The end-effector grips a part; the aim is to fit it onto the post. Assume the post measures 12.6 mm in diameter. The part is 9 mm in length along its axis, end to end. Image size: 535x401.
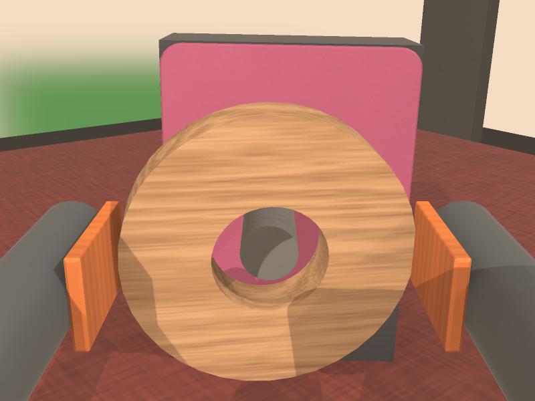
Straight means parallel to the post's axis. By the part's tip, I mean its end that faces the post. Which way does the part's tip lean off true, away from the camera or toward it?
Toward
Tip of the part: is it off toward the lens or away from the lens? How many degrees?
Toward the lens, 5°
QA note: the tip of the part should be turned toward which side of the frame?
Right
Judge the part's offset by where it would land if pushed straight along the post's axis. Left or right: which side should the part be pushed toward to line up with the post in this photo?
right
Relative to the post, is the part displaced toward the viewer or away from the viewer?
Toward the viewer
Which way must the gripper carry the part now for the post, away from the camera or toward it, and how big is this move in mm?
Away from the camera, 8 mm.
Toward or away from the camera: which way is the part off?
Toward the camera
